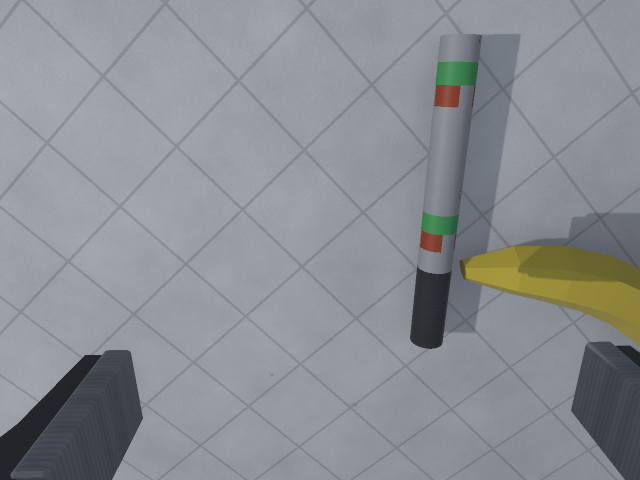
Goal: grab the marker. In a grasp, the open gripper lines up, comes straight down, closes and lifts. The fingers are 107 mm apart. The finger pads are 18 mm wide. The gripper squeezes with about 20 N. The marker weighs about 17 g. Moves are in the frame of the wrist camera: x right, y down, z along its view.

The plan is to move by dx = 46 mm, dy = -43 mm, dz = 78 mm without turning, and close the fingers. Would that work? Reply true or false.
false

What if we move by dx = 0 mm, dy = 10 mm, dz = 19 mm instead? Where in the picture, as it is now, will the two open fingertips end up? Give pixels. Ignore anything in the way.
[165, 399] and [538, 392]
